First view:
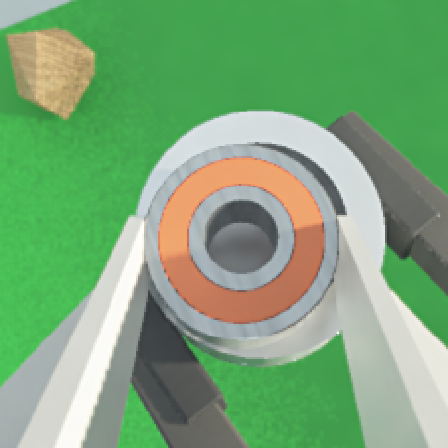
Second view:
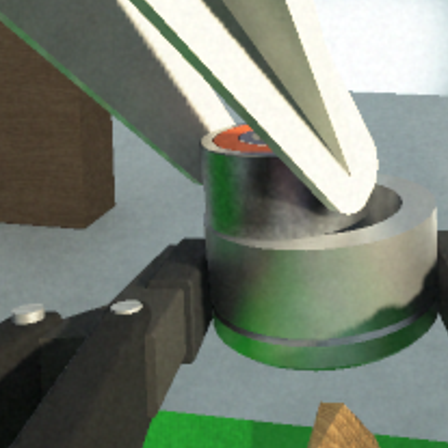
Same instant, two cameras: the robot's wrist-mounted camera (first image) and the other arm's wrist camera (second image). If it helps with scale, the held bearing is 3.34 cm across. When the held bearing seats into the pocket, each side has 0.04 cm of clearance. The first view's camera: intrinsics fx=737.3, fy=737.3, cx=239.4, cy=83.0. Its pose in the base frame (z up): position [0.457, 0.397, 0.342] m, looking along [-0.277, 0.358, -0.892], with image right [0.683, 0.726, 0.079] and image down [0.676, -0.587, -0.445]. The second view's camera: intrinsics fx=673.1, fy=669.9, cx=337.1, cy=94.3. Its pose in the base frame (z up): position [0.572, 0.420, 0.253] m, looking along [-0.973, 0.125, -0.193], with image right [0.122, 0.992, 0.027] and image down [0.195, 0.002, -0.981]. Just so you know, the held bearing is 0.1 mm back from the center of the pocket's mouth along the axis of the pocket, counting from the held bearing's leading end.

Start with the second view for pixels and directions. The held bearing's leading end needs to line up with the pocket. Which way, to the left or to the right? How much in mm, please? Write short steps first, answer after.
Leading end at (289, 209), pocket at (320, 204)
Gap along the axis ≈ 0.1 mm
Pushed straight in, it lands at (289, 209)
Its miss has a component of 31.1 px to the left
Scale that way ≈ 4.84 px/mm
Offset = 31.1 / 4.84 = 6.4 mm
Answer: Right, 6.4 mm
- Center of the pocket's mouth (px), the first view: (260, 226)
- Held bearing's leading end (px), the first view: (241, 255)
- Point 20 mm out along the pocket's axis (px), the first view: (263, 197)
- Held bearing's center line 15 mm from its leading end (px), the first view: (241, 237)
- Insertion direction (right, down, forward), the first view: [0.00, 0.42, 0.91]
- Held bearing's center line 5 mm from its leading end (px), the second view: (287, 185)
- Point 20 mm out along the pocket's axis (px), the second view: (314, 110)
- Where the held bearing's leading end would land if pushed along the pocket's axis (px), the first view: (241, 255)
